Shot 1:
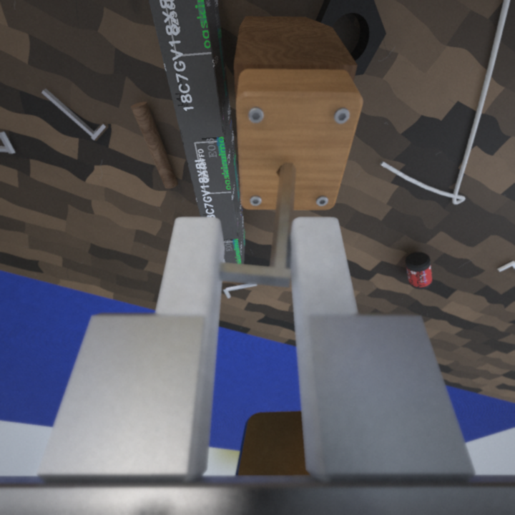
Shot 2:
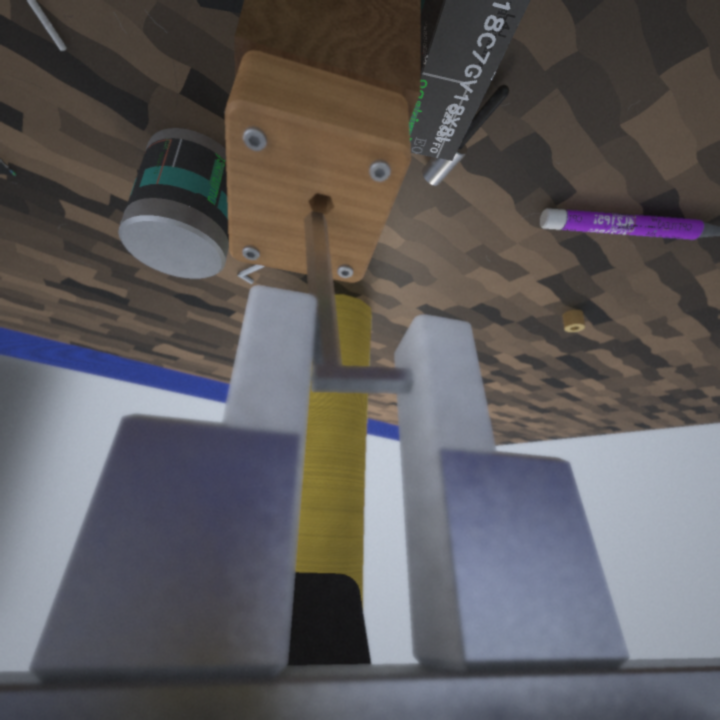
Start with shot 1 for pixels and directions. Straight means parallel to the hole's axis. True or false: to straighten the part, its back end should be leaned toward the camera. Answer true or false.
true
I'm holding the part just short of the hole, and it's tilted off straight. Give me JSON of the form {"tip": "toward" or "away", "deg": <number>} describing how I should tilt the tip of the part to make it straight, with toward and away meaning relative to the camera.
{"tip": "away", "deg": 4}
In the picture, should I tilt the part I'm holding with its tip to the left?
Yes
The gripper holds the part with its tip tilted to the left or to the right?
The tip is tilted to the right.
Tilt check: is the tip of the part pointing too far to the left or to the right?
right
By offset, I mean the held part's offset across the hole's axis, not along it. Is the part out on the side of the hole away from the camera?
No
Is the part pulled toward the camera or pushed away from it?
pulled
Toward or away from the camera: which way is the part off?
Toward the camera
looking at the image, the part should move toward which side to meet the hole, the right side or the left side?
the left side
